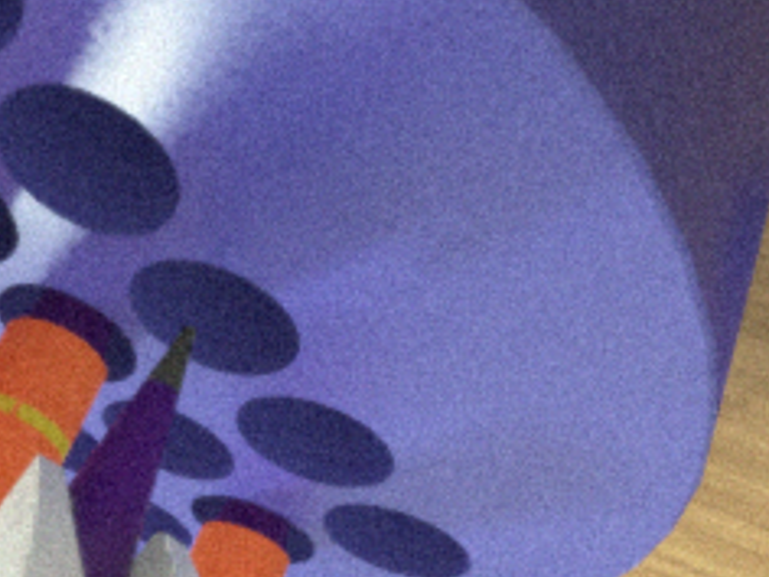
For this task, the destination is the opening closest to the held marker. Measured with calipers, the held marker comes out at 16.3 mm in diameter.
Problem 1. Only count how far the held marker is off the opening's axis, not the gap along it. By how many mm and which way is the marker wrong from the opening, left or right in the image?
2.0 mm left
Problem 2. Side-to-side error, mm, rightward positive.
-2.0 mm
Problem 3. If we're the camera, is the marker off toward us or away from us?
away from us
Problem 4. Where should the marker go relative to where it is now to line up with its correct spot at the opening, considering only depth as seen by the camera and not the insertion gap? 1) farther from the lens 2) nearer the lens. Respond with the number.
2
